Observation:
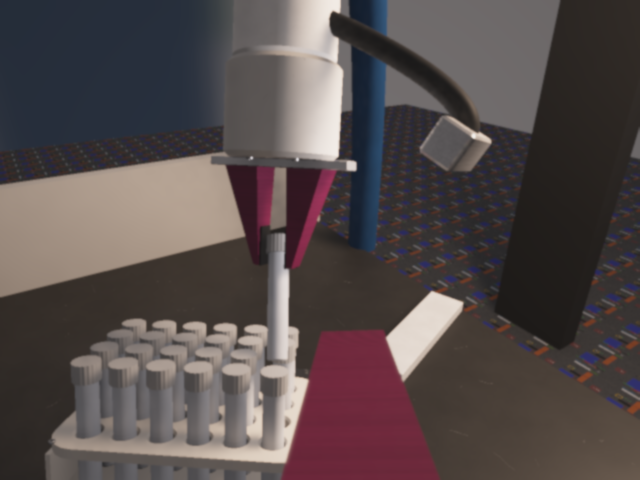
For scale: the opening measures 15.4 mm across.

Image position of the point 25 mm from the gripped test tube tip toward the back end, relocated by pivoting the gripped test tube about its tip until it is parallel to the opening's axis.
[278, 323]
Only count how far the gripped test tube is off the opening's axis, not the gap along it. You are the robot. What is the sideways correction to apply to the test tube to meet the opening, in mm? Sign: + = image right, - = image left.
+1.3 mm
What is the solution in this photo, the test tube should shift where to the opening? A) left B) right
B
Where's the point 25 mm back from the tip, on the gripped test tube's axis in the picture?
[277, 321]
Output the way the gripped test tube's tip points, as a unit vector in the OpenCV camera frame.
[0.00, 0.97, -0.22]
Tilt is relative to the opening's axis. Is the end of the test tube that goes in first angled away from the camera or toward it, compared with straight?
toward
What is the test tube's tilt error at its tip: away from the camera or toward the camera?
The tip is off by 22° toward the camera.
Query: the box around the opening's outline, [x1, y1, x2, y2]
[266, 415, 289, 427]
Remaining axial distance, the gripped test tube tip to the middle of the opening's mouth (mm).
43.2 mm
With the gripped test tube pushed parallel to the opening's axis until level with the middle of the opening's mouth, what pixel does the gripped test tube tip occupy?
[275, 420]
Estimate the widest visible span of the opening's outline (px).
23 px
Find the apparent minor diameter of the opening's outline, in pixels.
12 px
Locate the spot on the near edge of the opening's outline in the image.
[277, 427]
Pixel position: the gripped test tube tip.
[277, 360]
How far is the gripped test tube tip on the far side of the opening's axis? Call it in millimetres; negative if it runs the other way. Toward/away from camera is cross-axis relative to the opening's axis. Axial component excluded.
1.2
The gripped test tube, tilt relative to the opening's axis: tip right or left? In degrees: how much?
right, 1°
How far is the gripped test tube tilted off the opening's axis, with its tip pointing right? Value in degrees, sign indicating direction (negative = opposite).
1
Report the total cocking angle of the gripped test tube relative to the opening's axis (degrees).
22°
